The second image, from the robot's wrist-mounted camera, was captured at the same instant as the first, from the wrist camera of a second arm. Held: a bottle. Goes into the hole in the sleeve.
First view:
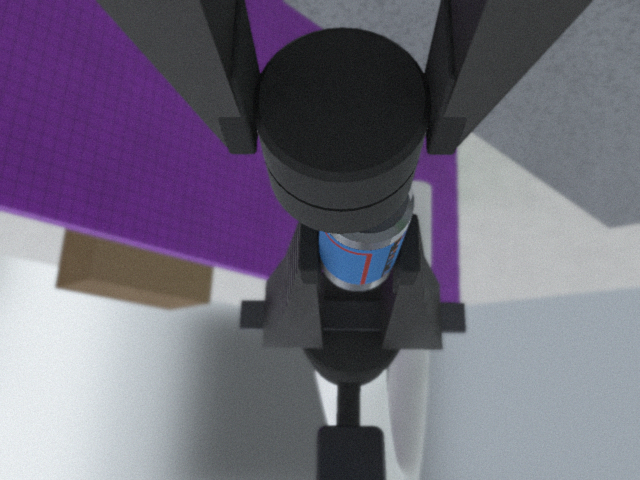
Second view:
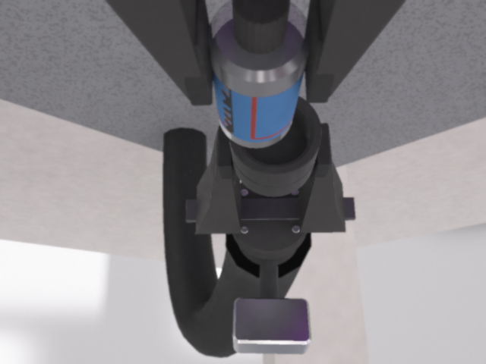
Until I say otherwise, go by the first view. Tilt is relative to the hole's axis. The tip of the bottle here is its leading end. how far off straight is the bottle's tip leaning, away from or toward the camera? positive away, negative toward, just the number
+2°

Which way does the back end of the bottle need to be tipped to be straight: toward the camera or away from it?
The back end needs to be tipped away from the camera.

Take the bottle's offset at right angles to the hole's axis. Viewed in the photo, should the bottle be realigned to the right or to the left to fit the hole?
Left

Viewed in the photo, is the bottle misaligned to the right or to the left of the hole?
Right

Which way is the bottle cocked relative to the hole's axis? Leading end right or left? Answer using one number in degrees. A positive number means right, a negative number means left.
2

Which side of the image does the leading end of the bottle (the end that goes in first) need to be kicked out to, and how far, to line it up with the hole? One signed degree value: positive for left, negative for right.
2°

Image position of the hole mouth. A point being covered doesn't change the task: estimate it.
(341, 166)

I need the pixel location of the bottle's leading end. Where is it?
(367, 196)

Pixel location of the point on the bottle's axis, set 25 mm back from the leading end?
(361, 230)

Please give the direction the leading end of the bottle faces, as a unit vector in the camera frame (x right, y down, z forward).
[0.01, -0.36, -0.93]

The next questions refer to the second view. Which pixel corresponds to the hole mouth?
(275, 130)

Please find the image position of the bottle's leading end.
(255, 115)

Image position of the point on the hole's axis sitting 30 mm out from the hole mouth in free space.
(277, 92)

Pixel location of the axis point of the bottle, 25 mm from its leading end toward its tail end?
(257, 80)

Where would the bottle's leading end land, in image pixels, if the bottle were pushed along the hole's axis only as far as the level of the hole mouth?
(256, 133)

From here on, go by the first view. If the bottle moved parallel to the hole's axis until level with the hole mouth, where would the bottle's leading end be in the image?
(370, 170)
